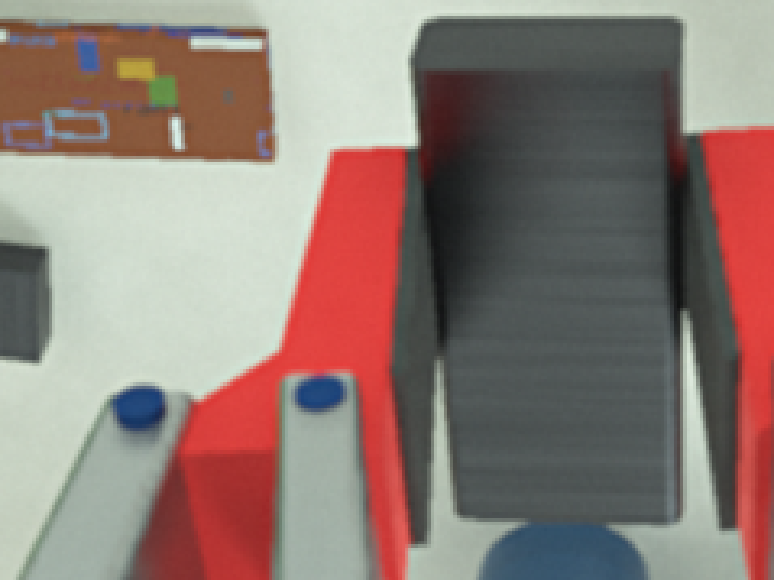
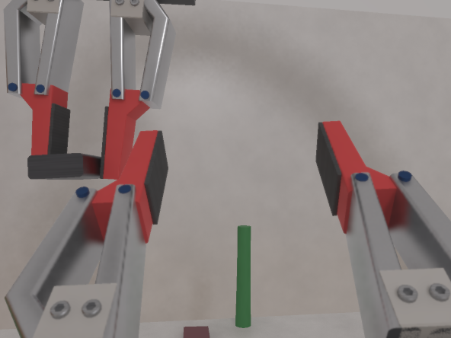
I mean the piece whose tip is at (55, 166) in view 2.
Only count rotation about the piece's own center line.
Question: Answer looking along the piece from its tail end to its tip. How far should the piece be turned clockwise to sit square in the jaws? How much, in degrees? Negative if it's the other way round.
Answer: -6
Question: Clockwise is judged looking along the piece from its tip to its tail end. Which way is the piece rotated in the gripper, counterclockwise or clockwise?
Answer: Counterclockwise
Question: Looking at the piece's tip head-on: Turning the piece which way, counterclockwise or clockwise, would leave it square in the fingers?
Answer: Clockwise
